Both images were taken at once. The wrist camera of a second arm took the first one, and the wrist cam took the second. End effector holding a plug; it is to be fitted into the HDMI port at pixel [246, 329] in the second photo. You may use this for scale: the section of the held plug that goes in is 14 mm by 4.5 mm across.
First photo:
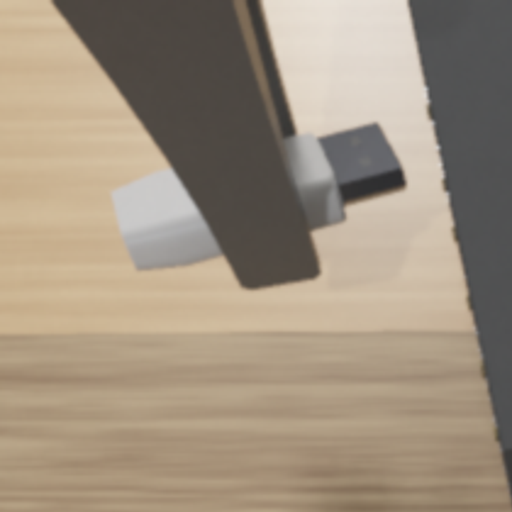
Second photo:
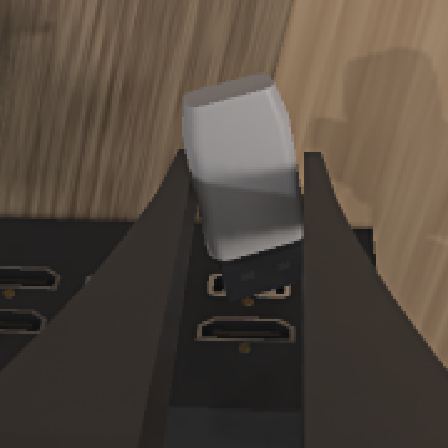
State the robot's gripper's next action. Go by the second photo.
Swing the plug's back end 9 degrees to the right, pivoting on its tip. Turn it 17 degrees clockwise, as seen from its back end. Move the plug 3.3 mm to the left and 4.5 mm toward the viewer. Then slide it straight in.
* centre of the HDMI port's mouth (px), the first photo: (436, 143)
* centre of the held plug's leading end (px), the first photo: (394, 158)
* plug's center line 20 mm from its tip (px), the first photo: (250, 197)
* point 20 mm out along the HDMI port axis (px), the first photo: (285, 167)
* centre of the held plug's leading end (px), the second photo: (266, 284)
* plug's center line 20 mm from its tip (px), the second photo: (246, 183)
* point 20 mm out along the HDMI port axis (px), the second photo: (245, 227)
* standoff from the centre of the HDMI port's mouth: 6.0 mm
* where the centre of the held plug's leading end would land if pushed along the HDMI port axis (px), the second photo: (265, 313)
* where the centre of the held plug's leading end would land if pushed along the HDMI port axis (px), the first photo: (438, 151)
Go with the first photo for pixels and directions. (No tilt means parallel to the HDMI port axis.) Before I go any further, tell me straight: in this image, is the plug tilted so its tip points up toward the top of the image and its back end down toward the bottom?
Yes
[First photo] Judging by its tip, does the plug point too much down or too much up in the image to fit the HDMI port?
up
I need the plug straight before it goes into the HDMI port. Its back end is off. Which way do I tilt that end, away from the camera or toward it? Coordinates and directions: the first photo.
Away from the camera.
